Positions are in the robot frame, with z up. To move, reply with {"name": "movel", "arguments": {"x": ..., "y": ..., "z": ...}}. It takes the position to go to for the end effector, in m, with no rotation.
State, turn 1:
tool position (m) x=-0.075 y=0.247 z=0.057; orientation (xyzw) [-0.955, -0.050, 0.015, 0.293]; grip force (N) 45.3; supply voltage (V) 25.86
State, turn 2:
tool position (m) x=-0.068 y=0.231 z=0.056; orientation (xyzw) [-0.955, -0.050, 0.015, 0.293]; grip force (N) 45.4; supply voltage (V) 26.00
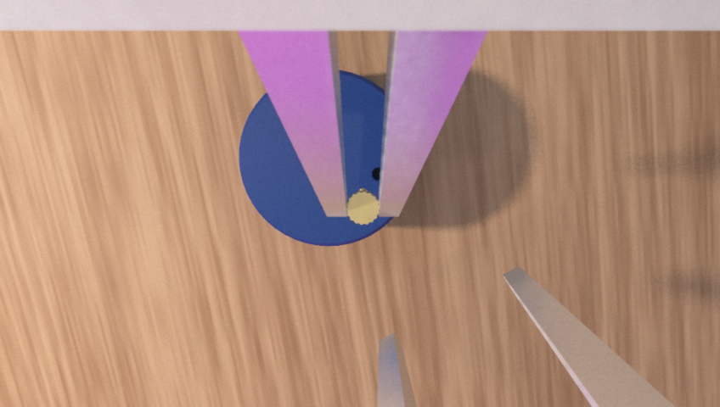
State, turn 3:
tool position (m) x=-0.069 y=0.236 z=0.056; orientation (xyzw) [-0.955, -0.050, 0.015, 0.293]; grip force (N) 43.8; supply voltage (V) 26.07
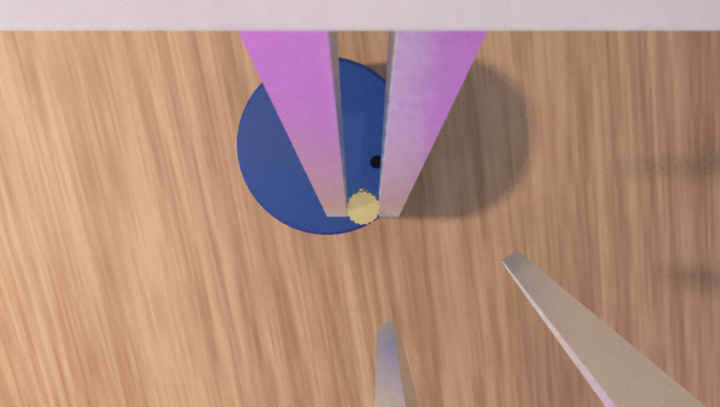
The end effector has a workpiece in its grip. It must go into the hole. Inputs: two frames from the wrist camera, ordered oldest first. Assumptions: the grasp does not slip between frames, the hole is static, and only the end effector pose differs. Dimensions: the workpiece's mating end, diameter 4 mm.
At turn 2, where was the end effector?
x=-0.068 y=0.231 z=0.056
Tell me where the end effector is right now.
x=-0.069 y=0.236 z=0.056
